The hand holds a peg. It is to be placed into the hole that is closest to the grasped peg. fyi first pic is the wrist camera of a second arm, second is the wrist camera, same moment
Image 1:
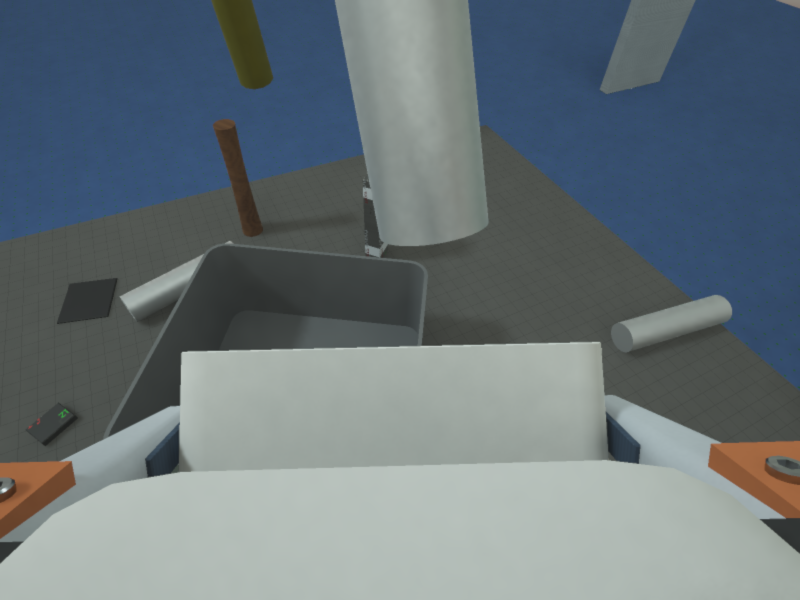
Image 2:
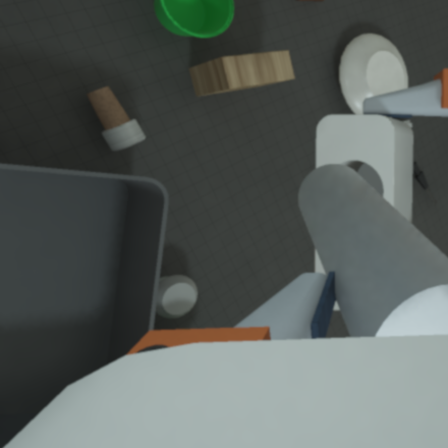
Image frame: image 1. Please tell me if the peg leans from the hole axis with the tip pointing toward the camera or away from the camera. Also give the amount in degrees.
away, 30°

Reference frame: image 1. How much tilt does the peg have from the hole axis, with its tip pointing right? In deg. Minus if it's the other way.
+6
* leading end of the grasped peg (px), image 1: (433, 228)
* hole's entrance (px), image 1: (437, 346)
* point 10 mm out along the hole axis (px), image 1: (435, 301)
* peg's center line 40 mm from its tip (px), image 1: (405, 32)
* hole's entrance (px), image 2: (353, 190)
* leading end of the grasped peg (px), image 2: (333, 197)
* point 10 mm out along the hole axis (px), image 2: (346, 192)
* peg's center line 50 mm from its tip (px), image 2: (365, 244)
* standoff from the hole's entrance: 27.1 mm
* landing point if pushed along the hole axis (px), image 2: (353, 190)
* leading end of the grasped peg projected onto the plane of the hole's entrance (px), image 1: (437, 346)

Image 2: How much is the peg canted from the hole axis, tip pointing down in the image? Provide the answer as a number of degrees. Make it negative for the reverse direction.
-17
